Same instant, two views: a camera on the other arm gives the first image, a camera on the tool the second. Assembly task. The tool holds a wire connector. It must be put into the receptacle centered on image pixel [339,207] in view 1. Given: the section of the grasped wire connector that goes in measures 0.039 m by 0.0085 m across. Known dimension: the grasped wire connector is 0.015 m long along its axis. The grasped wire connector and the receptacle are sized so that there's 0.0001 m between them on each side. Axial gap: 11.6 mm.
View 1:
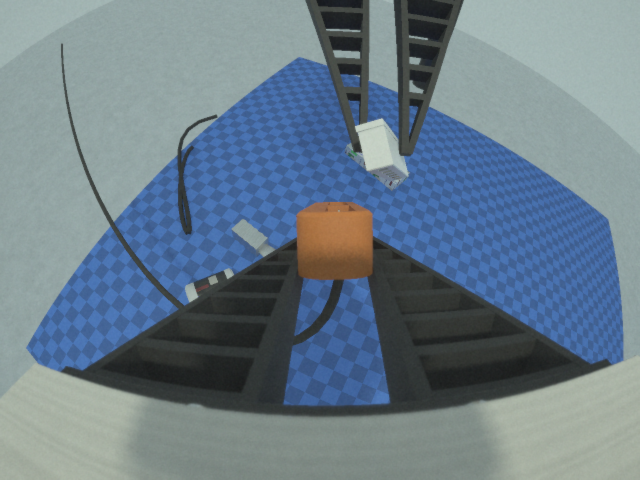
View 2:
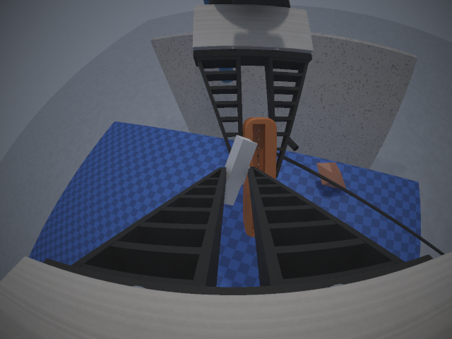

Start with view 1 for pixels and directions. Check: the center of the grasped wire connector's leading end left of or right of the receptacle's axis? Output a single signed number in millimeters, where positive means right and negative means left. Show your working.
Leading end at (391, 174), receptacle at (339, 207)
Gap along the axis ≈ 11.6 mm
Pushed straight in, it lands at (391, 206)
Its miss has a component of 52.5 px right
Scale that way ≈ 2.83 px/mm
Offset = 52.5 / 2.83 = 18.6 mm
=> 18.6
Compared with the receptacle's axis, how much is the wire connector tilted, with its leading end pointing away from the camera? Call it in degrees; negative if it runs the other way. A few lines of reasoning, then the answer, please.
If it were straight, the wire connector would be seen about 93° from end-on
It's seen about 98° from end-on
Its tail end leans 98 - 93 = 5° farther from the camera, so its leading end points closer to the camera
=> -5
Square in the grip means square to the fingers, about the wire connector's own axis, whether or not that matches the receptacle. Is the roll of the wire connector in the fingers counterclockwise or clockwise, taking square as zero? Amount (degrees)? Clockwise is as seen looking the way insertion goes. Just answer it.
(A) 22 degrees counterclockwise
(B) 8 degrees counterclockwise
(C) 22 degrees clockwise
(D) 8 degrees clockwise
C
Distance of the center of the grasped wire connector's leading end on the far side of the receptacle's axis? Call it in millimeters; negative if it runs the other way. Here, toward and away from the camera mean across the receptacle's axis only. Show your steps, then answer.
View 1: leading end at (391, 174), receptacle at (339, 207)
View 2: leading end at (232, 165), receptacle at (258, 152)
Let g be the gap along the axis, d the offset away from view 1's camera, and s the offset to the right in view 1
s ≈ 18.6 mm
In view 1 it looks 11.9 mm out along the axis: 1.0 g + 0.05 d = 11.9
In view 2 it looks -18.1 mm across the axis (right is positive): -0.74 d - 0.67 s = -18.1
Solving: g = 11.5 mm, d = 7.6 mm
=> 7.6
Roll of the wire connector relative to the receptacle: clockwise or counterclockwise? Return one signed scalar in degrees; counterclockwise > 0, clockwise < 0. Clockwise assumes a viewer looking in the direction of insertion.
-20
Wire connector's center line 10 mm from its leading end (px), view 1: (385, 148)
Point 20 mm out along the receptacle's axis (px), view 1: (338, 149)
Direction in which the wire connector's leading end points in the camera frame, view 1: [0.20, 0.98, 0.02]
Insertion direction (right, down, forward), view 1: [0.02, 0.99, 0.15]
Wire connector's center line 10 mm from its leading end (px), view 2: (235, 171)
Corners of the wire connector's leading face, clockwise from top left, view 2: (236, 134), (248, 138), (228, 193), (216, 190)
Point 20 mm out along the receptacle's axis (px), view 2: (264, 158)
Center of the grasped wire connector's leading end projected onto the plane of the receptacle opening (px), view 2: (231, 161)
